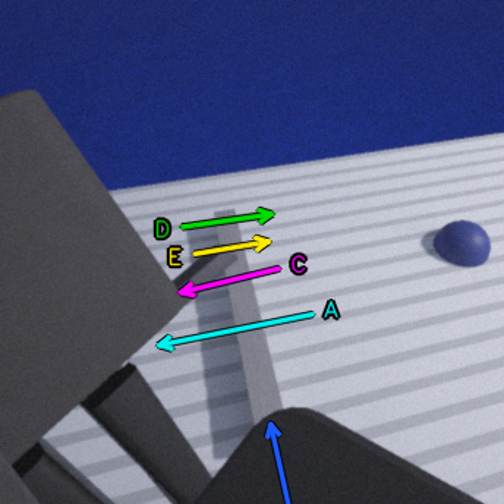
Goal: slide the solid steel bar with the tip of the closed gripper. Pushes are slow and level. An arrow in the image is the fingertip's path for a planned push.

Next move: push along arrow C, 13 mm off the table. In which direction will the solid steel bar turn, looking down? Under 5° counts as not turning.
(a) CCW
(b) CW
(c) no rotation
a
